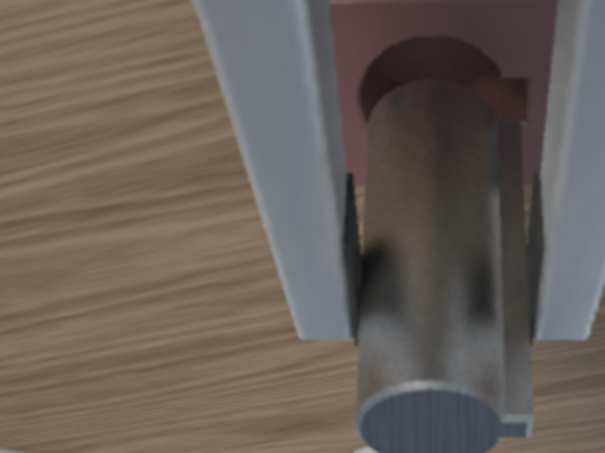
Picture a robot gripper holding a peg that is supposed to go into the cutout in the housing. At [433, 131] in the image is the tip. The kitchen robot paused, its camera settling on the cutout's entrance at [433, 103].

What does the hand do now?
It's lined up and straight, so slide it straight in.
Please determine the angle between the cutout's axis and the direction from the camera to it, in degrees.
41 degrees
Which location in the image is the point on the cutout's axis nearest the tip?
[433, 131]
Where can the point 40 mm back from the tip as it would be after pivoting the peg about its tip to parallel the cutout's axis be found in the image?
[431, 389]
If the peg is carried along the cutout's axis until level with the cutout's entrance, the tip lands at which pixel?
[433, 103]
